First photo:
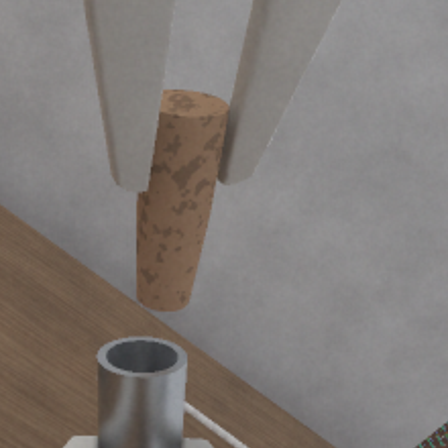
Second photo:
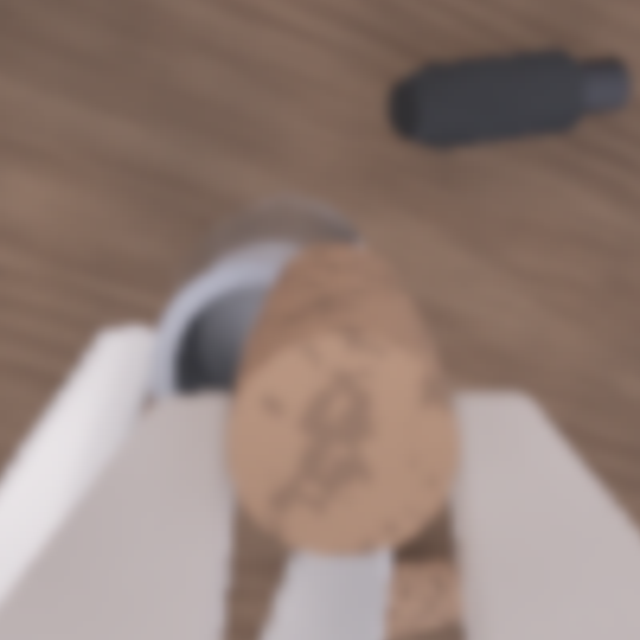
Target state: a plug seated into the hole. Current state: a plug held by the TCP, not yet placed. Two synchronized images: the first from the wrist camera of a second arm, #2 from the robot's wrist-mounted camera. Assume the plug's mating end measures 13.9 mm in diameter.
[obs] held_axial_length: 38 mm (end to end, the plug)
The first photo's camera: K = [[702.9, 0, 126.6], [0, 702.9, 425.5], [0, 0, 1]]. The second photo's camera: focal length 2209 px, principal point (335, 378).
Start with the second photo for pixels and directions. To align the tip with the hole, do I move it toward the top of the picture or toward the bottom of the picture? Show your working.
Tip at (336, 309), hole at (259, 370)
Gap along the axis ≈ 9.5 mm
Pushed straight in, it lands at (335, 301)
Its miss has a component of 69.5 px toward the top of the picture
Scale that way ≈ 11.92 px/mm
Offset = 69.5 / 11.92 = 5.8 mm
Answer: down

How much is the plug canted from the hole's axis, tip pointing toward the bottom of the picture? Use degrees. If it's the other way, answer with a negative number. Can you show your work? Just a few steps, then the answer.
Tip at (336, 309)
30 mm back along its center line: (341, 413)
If it were straight, that would be at (338, 339)
The difference has a component of 74.5 px toward the bottom of the picture
At about 15.1 px/mm, that's 74.5 / 15.1 = 4.9 mm
Its tail end leans asin(4.9 / 30) = 9° that way, so its tip points toward the top of the picture
Answer: -9
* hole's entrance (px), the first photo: (142, 355)
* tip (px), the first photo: (162, 297)
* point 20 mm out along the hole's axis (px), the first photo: (144, 259)
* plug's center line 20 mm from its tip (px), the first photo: (174, 203)
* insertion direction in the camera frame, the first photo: [-0.01, 0.85, 0.53]
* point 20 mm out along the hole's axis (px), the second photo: (251, 396)
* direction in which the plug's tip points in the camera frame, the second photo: [-0.01, -0.26, 0.97]
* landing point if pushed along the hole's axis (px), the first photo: (161, 340)

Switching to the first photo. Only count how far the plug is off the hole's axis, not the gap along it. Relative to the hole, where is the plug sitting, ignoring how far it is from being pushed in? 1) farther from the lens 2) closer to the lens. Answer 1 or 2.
1

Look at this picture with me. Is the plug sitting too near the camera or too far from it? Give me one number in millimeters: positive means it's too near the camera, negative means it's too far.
-7.7 mm
